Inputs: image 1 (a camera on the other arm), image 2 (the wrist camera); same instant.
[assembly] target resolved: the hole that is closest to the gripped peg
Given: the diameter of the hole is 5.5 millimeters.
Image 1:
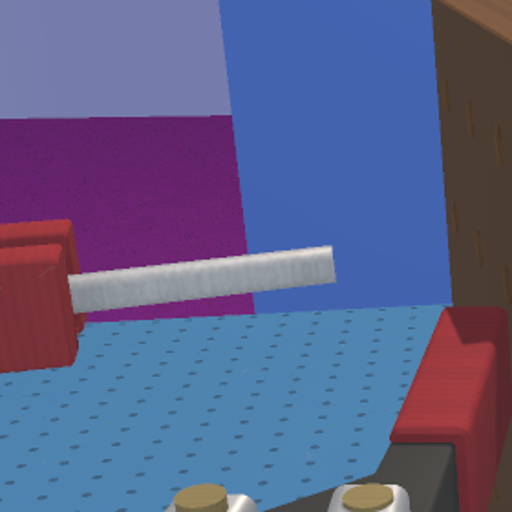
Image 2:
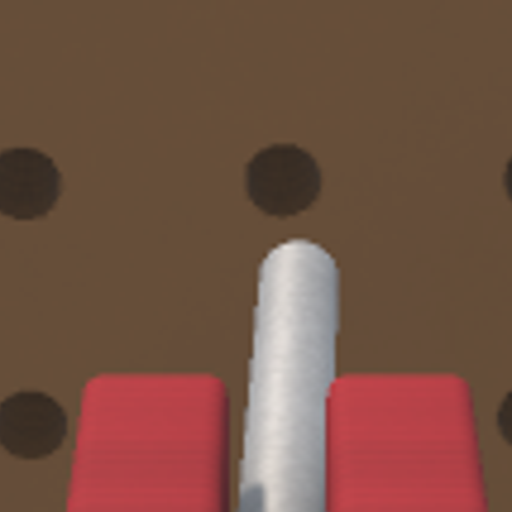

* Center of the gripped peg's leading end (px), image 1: (333, 263)
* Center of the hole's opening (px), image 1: (478, 248)
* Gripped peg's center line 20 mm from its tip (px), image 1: (185, 281)
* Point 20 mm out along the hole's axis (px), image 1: (338, 263)
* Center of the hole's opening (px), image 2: (283, 182)
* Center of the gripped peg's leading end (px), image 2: (299, 278)
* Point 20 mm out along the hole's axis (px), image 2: (296, 274)
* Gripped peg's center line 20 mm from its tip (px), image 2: (291, 399)
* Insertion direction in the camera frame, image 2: [-0.04, -0.39, 0.92]
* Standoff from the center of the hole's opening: 20.7 mm
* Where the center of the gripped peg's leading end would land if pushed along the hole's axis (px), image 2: (285, 181)
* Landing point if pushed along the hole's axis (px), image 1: (479, 248)
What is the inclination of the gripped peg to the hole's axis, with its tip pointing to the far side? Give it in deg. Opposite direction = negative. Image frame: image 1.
-5
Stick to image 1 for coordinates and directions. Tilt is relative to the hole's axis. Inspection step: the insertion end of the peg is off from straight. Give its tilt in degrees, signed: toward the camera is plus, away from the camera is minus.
5°
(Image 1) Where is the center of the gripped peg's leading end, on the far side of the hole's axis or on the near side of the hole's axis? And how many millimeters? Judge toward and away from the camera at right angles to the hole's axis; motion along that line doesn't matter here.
0.1 mm to the near side
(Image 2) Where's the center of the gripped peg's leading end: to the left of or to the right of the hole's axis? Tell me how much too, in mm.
0.1 mm right
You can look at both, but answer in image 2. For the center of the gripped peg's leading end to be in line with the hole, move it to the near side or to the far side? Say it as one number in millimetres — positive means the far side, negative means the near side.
0.0
